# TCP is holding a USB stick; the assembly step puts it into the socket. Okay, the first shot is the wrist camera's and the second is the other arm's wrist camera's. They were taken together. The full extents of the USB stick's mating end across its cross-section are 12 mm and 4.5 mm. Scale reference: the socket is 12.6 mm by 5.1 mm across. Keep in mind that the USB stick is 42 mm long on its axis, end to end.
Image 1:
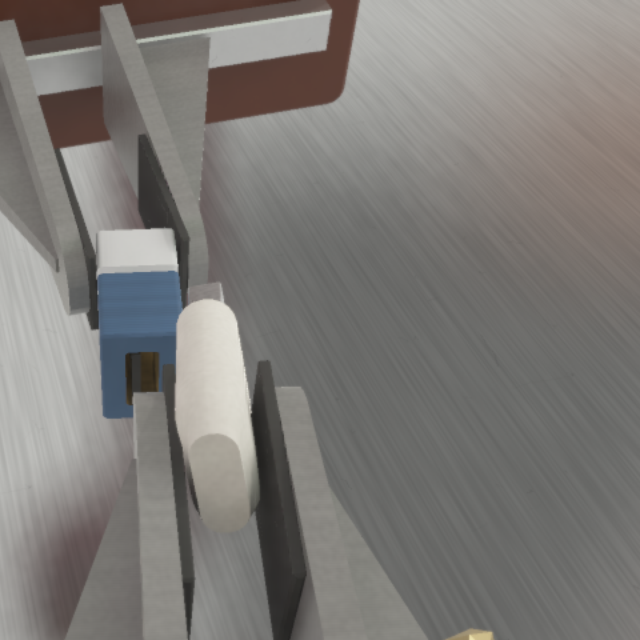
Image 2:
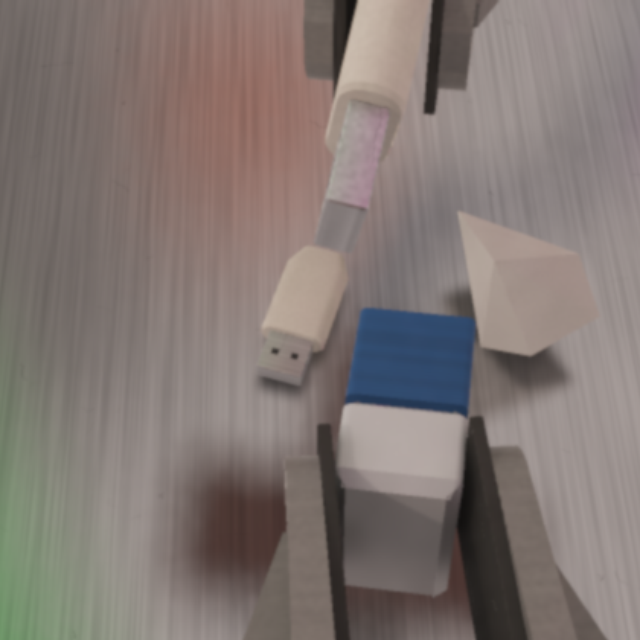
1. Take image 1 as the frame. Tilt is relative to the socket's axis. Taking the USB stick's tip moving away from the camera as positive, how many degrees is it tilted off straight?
25°

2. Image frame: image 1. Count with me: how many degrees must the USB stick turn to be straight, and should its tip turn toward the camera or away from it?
25 degrees, toward the camera.

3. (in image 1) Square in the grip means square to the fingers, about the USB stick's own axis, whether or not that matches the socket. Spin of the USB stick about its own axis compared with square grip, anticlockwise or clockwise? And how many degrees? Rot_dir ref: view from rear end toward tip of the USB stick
Anticlockwise, 10°

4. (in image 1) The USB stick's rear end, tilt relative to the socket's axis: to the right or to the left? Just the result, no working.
Left

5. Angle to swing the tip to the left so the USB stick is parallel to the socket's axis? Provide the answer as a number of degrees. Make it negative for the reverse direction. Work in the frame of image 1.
+3

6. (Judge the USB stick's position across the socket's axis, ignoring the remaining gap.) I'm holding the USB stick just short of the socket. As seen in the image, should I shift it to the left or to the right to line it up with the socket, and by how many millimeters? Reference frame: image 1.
To the left, 11 mm

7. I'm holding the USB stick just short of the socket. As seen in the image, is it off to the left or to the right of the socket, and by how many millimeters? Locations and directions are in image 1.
To the right, 11 mm

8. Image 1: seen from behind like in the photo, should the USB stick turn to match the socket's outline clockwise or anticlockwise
clockwise

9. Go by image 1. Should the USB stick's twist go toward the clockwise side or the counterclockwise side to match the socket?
clockwise

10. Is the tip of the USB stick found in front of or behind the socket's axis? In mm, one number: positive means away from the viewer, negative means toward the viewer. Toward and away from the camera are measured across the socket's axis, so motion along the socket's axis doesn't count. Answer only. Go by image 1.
-16

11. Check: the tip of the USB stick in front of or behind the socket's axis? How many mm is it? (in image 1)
In front, 16 mm
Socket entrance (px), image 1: [142, 379]
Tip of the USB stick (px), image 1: [211, 323]
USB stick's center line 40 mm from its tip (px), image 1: [219, 475]
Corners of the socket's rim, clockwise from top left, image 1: [125, 352], [159, 351], [158, 403], [126, 405]
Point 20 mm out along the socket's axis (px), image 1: [149, 488]
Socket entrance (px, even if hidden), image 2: [413, 372]
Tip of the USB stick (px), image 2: [339, 228]
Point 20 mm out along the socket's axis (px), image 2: [427, 256]
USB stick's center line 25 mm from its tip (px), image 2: [386, 27]
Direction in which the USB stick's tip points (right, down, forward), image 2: [-0.22, 0.95, -0.24]
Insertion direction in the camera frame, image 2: [-0.15, 0.76, -0.63]
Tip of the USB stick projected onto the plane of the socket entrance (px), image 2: [334, 255]
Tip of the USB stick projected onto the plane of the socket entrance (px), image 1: [208, 301]
